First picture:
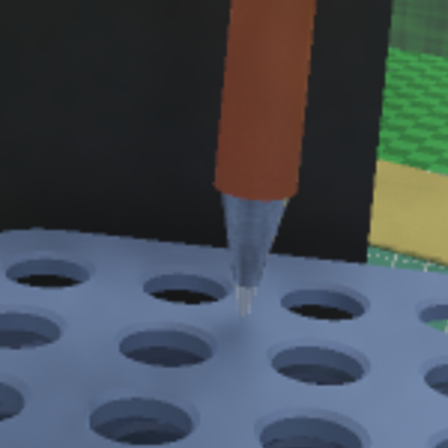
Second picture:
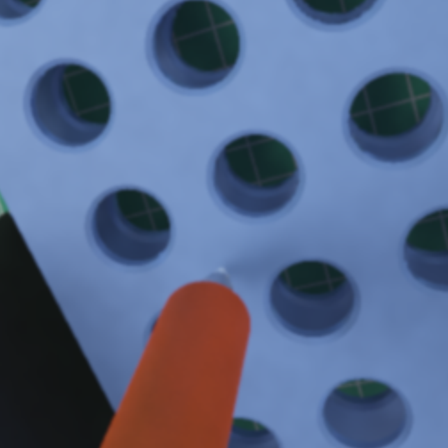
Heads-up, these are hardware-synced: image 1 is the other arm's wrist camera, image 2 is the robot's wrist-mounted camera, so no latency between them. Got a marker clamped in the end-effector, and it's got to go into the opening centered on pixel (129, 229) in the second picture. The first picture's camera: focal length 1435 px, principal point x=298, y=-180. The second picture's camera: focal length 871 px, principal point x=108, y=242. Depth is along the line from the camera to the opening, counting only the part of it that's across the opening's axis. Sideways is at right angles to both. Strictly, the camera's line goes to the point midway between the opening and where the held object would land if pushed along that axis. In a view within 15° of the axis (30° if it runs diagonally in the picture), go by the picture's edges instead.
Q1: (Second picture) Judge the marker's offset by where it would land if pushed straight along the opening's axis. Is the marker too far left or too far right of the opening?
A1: right
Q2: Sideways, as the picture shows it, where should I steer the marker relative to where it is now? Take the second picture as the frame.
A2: Further left
